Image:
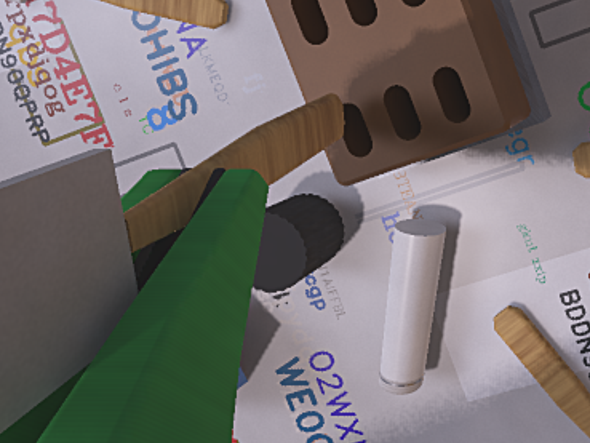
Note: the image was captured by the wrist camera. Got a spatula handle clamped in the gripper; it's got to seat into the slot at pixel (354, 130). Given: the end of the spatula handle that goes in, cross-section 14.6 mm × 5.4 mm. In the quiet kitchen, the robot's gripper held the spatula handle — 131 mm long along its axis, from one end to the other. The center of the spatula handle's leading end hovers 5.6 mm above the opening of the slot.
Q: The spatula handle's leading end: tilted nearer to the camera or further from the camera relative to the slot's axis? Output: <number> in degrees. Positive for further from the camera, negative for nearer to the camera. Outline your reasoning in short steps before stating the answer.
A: Leading end at x=338, y=113
50 mm back along its center line: x=254, y=161
If it were straight, that would be at x=229, y=137
The difference has a component of 14.8 px nearer to the camera
At about 4.01 px/mm, that's 14.8 / 4.01 = 3.7 mm
Its rear end leans asin(3.7 / 50) = 4° that way, so its leading end points further from the camera
Answer: 4
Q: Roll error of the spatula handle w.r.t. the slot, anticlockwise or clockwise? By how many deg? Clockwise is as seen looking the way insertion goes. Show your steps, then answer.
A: Across its leading end, its midline runs from x=337, y=100 to x=339, y=127
Matched to the slot, that would run from x=332, y=100 to x=344, y=126
So it's rolled about 20° clockwise
Answer: Clockwise, 20 degrees
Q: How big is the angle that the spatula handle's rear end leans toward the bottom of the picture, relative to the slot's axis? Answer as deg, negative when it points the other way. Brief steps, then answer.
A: Leading end at x=338, y=113
50 mm back along its center line: x=254, y=161
If it were straight, that would be at x=229, y=137
The difference has a component of 29.5 px toward the bottom of the picture
At about 4.39 px/mm, that's 29.5 / 4.39 = 6.7 mm
Its rear end leans asin(6.7 / 50) = 8° that way, so its leading end points toward the top of the picture
Answer: 8
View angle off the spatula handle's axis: 25 degrees
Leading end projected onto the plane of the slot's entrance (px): x=347, y=111
